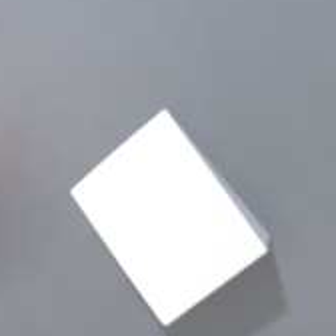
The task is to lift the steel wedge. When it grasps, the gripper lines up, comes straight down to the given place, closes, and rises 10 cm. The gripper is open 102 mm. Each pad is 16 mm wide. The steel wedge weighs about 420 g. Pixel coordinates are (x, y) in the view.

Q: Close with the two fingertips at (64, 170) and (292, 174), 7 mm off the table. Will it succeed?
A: No
